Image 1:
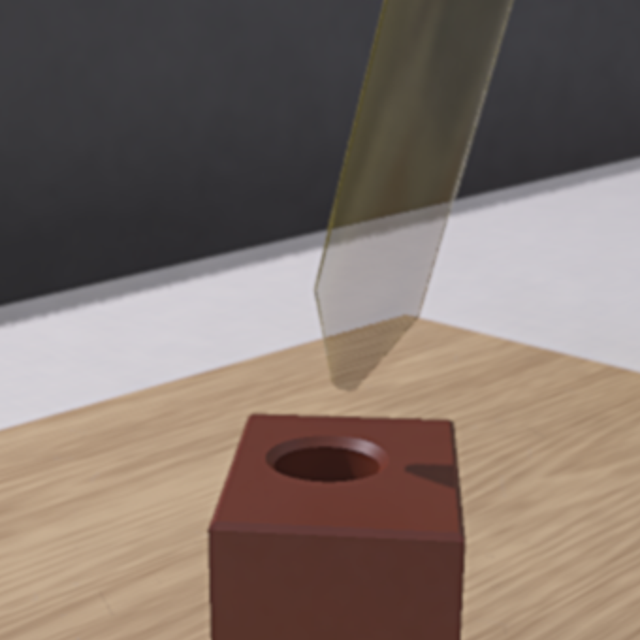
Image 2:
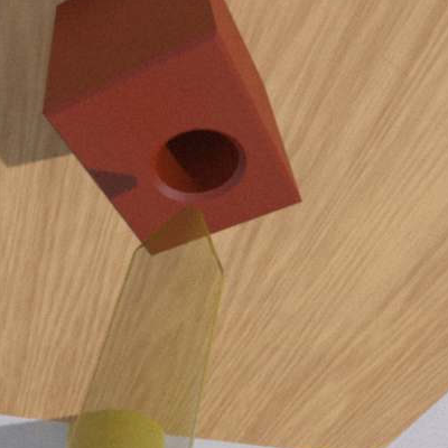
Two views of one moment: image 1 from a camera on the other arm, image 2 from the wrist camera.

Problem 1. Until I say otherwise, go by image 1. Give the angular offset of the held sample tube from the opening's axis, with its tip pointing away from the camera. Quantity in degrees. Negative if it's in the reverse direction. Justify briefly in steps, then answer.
If it were straight, the held sample tube would be seen about 71° from end-on
It's seen about 63° from end-on
Its rear end leans 71 - 63 = 8° closer to the camera, so its tip points farther from the camera
Answer: 8

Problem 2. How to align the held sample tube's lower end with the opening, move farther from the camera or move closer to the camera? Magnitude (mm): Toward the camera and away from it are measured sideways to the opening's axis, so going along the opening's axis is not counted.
0.2 mm farther

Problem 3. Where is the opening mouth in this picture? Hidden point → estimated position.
(326, 458)

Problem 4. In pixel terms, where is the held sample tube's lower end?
(344, 384)

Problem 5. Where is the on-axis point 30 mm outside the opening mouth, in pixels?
(327, 329)

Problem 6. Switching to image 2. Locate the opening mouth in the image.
(197, 167)

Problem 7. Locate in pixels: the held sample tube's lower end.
(191, 214)

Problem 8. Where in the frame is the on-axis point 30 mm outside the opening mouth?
(209, 244)

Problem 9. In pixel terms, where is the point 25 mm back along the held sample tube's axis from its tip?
(173, 283)

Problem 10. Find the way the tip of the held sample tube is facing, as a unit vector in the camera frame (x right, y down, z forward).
[0.30, -0.65, 0.70]

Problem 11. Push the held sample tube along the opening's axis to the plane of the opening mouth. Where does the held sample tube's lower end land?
(185, 171)

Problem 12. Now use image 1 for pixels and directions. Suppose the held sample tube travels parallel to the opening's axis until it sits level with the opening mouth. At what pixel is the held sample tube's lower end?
(343, 458)

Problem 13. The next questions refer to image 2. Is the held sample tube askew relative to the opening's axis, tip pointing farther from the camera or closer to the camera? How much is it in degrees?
4° farther

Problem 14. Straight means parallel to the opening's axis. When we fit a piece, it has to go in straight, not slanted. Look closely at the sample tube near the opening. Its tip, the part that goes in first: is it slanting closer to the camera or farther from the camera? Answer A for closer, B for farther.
B
